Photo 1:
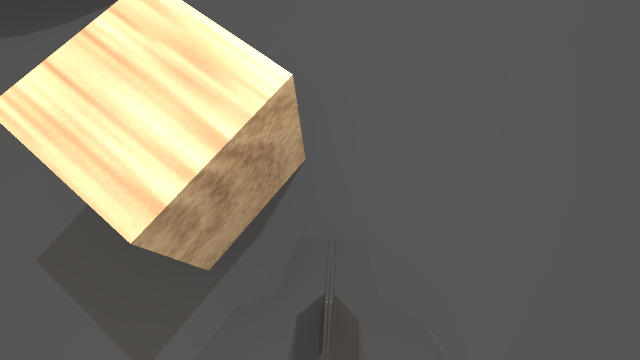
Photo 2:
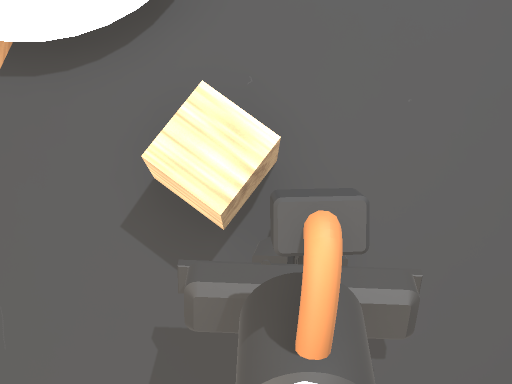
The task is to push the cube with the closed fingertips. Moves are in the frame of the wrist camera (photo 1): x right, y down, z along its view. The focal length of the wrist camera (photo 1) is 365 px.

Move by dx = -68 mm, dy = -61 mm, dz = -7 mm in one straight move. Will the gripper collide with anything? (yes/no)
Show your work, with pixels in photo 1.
Path of the gripper's tip: (330, 266) to (95, 62)
Height above the table: 9 mm to 38 mm
After 21 mm, a finger hits the cube at (245, 192).
Answer: yes

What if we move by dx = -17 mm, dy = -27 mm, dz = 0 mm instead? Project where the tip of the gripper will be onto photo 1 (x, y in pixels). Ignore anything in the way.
(276, 178)
